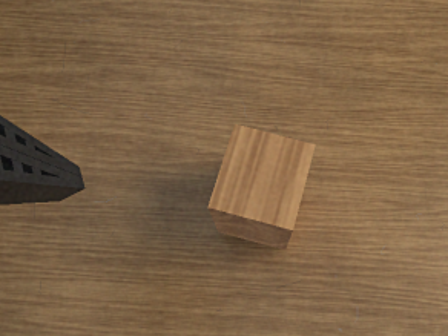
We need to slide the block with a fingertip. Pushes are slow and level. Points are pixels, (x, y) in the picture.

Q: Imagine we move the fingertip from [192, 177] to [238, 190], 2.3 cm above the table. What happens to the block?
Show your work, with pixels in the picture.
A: In the picture, it goes mostly right.
The center of mass is at [262, 192].
The push's line passes through the center of mass.
Pushing right, through the center of mass, slides it with almost no turn.
Answer: It slides along with almost no turn.
